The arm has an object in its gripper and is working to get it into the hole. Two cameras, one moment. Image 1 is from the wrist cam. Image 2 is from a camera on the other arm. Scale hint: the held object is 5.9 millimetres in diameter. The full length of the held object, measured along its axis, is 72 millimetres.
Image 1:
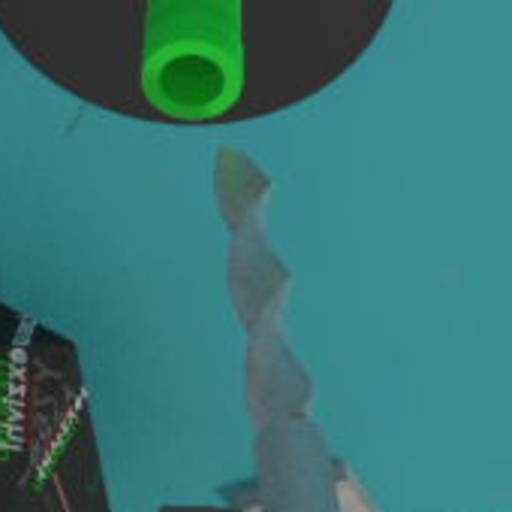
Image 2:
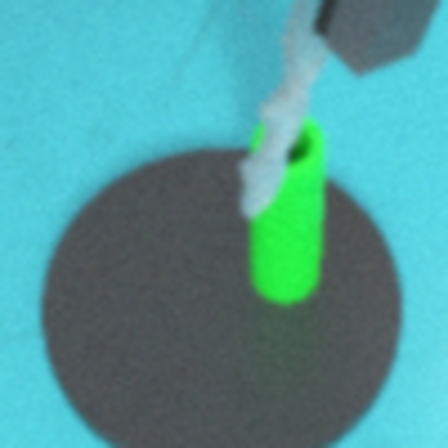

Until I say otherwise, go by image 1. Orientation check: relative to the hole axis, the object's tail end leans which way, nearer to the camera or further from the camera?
nearer
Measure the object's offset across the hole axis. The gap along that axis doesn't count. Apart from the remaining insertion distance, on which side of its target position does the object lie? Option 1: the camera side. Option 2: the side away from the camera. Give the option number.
2
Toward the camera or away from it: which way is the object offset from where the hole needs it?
Away
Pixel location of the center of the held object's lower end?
(239, 164)
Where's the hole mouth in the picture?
(191, 81)
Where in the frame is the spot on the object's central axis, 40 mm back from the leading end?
(288, 442)
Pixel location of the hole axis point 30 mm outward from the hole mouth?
(182, 303)
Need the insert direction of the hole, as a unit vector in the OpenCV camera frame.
[-0.06, -0.66, 0.75]
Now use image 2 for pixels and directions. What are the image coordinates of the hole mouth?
(288, 143)
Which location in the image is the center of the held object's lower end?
(252, 198)
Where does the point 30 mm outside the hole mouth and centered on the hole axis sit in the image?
(292, 18)
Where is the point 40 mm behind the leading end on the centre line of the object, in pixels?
(310, 31)
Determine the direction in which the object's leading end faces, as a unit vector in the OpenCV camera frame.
[-0.16, 0.43, 0.89]
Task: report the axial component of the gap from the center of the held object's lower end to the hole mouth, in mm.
1.8 mm
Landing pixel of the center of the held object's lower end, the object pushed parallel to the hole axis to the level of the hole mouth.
(252, 205)
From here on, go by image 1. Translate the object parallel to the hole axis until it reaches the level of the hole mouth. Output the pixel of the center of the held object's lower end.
(239, 153)
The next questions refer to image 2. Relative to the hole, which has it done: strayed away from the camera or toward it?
toward
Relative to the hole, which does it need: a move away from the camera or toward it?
away
